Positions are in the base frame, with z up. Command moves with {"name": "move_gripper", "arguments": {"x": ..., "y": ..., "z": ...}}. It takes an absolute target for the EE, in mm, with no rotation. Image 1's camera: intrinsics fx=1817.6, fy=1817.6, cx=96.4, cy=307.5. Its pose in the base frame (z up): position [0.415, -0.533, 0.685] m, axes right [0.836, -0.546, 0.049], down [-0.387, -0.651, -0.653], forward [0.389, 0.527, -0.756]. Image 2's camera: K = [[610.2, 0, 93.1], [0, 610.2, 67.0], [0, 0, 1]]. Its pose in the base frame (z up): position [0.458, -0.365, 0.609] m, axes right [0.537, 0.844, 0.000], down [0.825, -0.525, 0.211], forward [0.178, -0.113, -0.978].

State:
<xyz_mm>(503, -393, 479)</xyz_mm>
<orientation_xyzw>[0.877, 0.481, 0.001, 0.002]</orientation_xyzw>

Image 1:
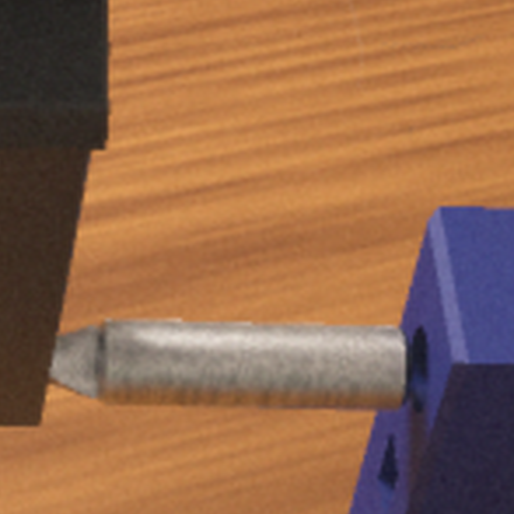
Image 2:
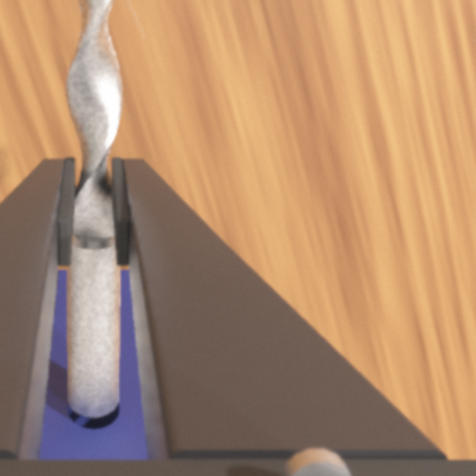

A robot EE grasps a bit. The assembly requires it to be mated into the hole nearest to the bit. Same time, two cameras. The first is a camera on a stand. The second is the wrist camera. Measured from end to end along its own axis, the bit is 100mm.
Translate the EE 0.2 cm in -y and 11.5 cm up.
{"name": "move_gripper", "arguments": {"x": 503, "y": -395, "z": 594}}
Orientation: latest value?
[0.877, 0.481, 0.001, 0.002]
